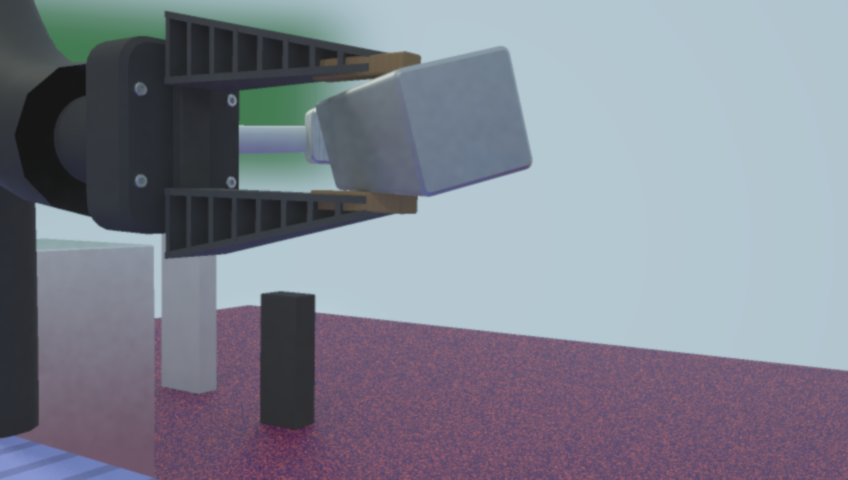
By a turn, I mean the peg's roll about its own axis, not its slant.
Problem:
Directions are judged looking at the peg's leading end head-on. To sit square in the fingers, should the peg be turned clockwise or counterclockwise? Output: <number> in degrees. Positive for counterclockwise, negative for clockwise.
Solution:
-16
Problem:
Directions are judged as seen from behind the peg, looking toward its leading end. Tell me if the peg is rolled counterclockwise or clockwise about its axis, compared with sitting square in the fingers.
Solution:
clockwise
